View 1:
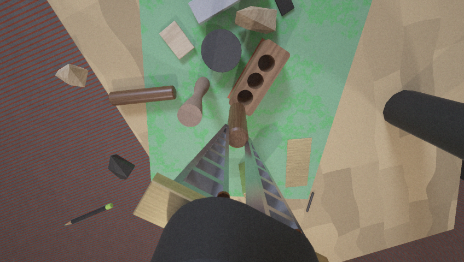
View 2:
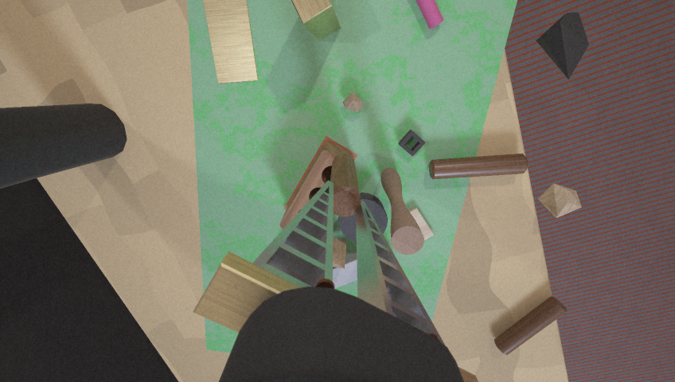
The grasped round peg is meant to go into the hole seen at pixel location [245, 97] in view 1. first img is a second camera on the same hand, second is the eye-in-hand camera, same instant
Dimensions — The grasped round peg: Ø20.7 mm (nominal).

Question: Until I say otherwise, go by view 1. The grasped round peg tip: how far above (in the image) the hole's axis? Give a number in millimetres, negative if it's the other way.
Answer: -14.4
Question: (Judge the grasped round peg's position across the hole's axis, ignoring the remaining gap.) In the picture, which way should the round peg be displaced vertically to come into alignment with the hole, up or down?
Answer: Up
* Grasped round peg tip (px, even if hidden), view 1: (237, 109)
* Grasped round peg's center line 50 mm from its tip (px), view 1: (237, 122)
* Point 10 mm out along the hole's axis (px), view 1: (245, 99)
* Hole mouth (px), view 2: (332, 176)
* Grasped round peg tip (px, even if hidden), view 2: (343, 164)
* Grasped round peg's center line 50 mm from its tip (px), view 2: (343, 181)
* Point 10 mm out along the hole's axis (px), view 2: (332, 179)
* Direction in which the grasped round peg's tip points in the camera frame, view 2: [0.00, -0.34, 0.94]
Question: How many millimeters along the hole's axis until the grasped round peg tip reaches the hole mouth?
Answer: Unclear at this size: about 0 to 22 mm. A closer look would help.
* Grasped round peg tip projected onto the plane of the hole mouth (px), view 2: (343, 161)
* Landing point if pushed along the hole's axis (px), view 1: (237, 108)
